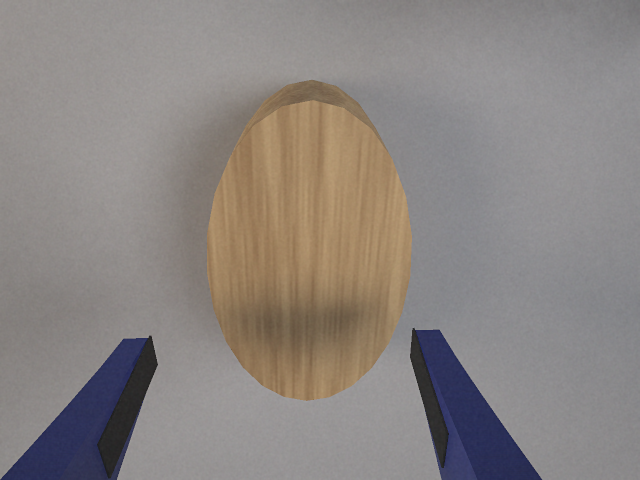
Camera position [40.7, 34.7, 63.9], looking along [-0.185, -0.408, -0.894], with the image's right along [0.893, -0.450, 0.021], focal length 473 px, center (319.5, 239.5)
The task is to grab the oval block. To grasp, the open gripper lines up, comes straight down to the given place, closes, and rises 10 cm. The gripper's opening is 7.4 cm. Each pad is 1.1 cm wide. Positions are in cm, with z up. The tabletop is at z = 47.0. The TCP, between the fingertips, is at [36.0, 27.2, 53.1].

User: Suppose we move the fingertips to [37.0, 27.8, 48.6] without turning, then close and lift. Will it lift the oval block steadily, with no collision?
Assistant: Yes.

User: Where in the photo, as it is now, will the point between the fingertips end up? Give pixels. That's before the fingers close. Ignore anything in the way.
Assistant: [305, 244]

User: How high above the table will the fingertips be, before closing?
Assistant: 1.6 cm

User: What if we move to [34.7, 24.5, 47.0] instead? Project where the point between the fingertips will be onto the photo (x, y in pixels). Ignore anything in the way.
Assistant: [293, 309]

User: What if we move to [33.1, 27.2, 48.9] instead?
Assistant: [222, 302]

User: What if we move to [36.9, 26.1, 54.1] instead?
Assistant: [329, 385]

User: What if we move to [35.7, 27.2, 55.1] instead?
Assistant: [267, 404]

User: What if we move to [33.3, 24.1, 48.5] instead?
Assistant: [267, 350]

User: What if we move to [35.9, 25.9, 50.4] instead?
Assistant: [302, 321]

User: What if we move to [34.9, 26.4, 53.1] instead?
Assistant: [263, 378]

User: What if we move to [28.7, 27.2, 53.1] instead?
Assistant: [80, 431]
